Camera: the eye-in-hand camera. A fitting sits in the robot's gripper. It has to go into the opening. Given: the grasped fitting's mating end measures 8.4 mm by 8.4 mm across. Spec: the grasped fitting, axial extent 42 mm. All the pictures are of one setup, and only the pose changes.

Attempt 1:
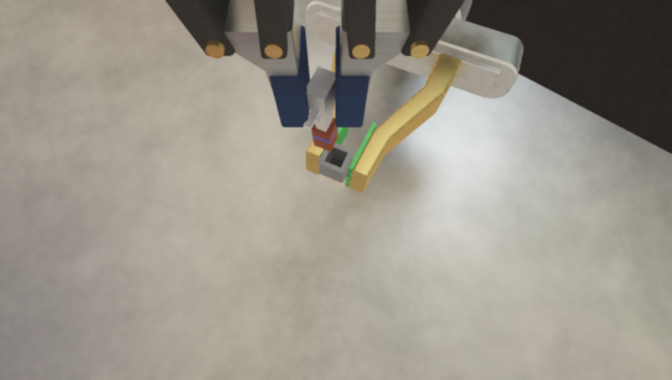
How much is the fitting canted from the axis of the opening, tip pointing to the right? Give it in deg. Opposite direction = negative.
0
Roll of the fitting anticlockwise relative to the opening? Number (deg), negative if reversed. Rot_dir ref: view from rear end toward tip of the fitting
1
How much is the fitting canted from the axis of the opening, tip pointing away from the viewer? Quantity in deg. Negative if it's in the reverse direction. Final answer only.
0
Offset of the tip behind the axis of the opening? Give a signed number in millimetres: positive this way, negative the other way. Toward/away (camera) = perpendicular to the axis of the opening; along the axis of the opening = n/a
2
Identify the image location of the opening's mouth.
(336, 156)

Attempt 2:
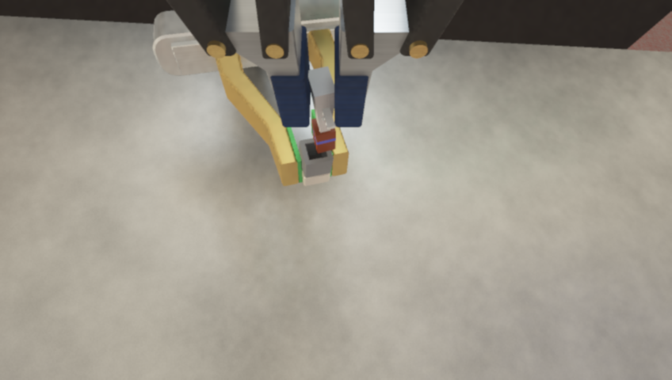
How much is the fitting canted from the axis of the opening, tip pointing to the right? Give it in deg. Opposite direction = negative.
6
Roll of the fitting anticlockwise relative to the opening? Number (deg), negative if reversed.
0
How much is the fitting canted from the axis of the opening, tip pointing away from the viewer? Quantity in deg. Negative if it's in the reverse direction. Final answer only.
2
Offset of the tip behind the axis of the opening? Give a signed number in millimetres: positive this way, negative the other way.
1
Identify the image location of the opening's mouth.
(316, 150)

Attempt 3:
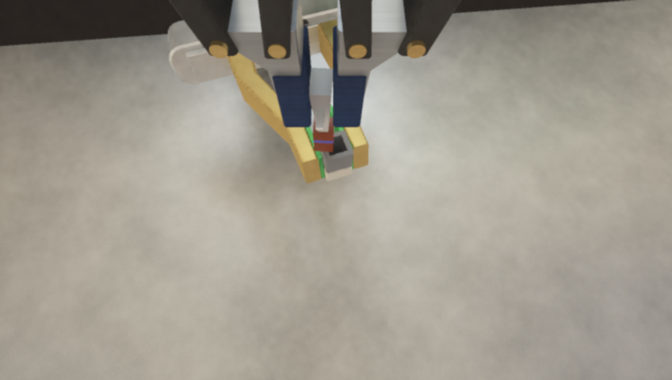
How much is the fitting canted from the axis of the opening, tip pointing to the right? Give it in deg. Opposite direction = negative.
0
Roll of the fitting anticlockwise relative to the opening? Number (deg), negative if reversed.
-22
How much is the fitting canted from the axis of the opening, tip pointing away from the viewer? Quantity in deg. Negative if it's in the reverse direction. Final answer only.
0
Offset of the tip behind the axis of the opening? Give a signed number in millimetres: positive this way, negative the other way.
-1
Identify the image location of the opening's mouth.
(335, 145)

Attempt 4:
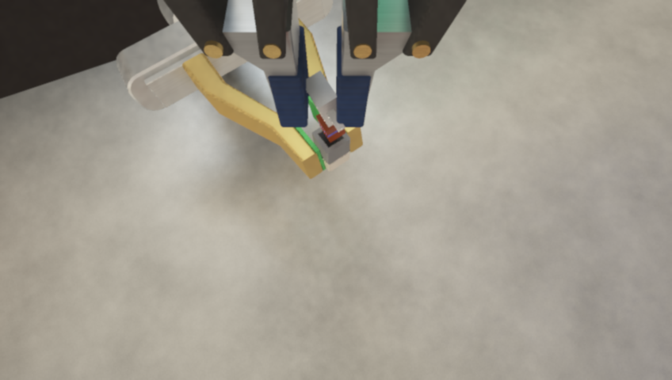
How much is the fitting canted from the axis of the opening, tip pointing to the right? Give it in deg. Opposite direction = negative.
5
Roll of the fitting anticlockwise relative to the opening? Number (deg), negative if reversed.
-4
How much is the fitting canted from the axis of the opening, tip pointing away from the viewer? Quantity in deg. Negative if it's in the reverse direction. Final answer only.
8
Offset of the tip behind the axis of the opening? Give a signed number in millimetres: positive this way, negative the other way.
1
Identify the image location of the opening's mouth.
(330, 135)

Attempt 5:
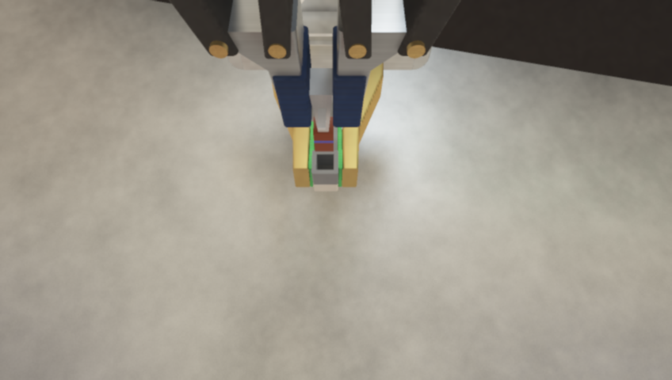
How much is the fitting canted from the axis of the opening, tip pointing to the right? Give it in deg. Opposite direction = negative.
0
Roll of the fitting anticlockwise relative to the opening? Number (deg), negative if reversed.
0
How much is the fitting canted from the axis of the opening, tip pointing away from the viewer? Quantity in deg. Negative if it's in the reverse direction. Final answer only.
0
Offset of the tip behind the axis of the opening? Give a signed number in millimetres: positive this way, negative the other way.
0
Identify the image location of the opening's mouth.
(325, 161)

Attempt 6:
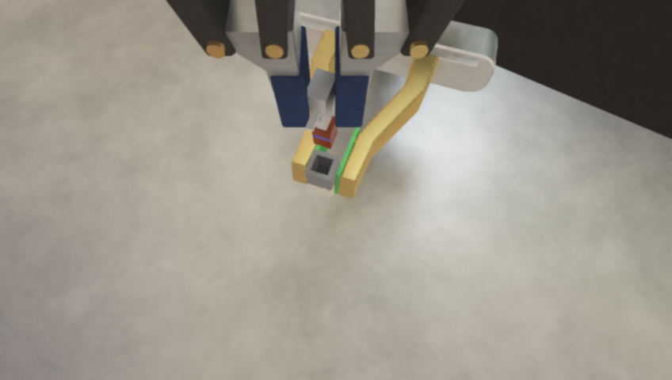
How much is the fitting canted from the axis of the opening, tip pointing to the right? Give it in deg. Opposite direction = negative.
0
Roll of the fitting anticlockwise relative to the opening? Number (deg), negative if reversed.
-1
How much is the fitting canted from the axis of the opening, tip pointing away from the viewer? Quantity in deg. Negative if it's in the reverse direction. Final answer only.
3
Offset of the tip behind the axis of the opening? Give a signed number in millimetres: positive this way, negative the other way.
8
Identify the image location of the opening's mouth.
(322, 164)

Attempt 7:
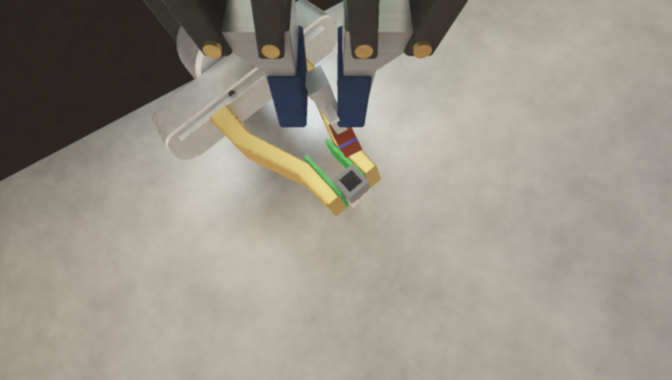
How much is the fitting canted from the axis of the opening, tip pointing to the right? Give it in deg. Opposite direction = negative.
9
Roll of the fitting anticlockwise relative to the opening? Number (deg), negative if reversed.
-17
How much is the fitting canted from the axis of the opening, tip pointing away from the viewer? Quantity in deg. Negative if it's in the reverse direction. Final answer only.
-15
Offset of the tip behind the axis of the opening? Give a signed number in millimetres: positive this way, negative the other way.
6
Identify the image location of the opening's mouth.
(350, 180)
